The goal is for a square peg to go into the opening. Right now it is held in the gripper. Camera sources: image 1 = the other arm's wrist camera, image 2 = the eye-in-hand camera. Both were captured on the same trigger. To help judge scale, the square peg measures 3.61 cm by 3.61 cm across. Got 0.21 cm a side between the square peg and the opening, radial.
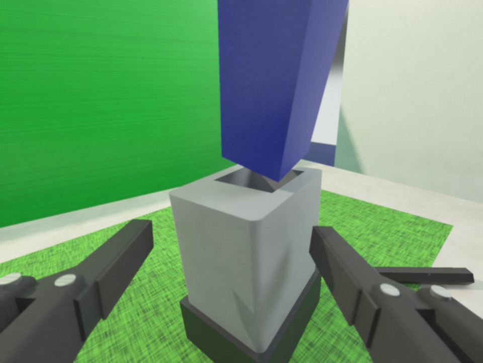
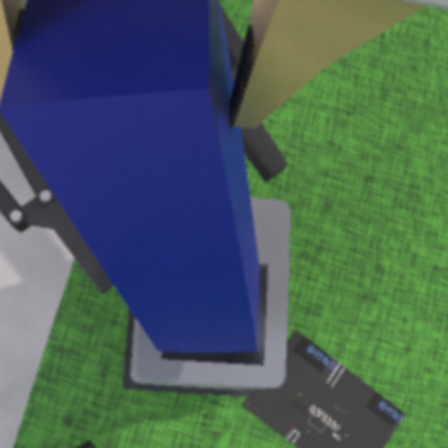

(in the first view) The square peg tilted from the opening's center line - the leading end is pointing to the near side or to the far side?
far side
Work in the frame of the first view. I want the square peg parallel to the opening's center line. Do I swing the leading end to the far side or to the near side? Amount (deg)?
near side, 19 deg
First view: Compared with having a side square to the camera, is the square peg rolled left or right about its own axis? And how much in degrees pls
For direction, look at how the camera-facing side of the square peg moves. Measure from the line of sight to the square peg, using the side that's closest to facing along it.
left, 28 deg
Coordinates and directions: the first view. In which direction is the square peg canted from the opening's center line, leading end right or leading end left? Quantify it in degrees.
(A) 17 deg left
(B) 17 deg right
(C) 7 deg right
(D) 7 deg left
D
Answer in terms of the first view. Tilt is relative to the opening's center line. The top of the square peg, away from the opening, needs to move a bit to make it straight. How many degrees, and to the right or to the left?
7° to the left
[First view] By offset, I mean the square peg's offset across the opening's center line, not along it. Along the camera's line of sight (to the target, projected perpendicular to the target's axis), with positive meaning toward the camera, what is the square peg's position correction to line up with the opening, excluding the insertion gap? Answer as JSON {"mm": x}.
{"mm": -3}
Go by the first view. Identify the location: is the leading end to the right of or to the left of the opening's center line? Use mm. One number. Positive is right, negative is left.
4
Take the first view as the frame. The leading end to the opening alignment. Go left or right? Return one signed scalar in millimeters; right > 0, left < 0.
-4
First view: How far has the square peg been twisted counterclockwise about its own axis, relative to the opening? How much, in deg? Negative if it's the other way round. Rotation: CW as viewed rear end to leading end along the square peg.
1
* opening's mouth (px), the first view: (260, 175)
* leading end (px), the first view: (265, 154)
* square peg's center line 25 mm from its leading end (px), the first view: (271, 111)
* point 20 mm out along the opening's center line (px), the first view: (259, 142)
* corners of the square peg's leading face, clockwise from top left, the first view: (221, 156), (256, 133), (308, 152), (278, 182)
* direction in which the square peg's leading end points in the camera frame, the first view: [-0.03, 0.76, 0.65]
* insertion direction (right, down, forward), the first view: [0.06, 0.93, 0.35]
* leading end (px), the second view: (209, 305)
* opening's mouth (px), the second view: (216, 311)
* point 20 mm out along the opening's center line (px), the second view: (224, 304)
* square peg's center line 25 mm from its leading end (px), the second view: (200, 278)
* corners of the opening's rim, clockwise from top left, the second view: (167, 256), (268, 264), (264, 365), (160, 359)
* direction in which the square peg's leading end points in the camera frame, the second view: [0.22, 0.43, 0.87]
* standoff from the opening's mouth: 14 mm
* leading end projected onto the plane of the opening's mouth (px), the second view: (204, 309)
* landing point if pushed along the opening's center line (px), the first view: (266, 176)
